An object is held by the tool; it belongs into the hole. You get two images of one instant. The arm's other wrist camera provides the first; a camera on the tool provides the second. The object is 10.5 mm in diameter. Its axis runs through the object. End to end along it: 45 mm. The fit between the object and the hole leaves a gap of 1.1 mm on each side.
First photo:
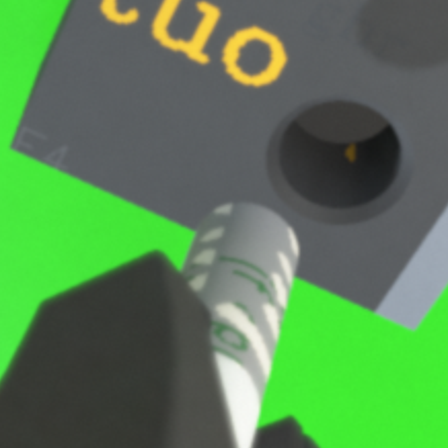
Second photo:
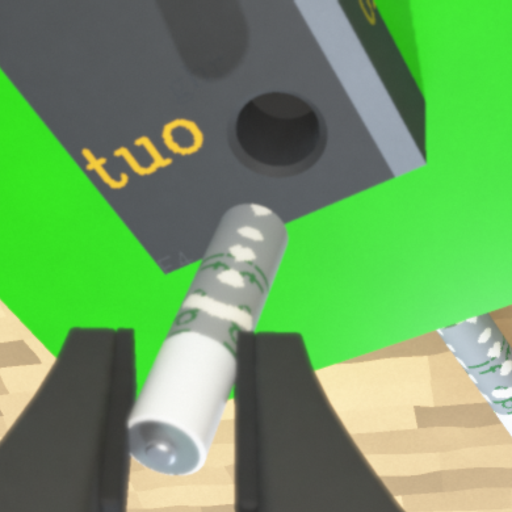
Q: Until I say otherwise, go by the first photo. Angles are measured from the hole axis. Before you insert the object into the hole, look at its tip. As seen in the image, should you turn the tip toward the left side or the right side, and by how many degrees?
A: The left side, 4.5 degrees

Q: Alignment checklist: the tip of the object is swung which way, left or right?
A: right

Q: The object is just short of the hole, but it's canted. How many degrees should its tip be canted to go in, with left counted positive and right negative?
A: +4.5°

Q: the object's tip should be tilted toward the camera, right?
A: yes

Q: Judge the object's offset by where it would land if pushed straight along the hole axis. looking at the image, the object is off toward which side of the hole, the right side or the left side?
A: the left side

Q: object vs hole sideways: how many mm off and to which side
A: 8.6 mm, left

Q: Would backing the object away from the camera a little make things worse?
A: Yes

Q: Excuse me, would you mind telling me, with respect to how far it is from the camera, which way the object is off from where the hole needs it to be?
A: Too far from the camera

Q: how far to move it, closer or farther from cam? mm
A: closer, 3.7 mm
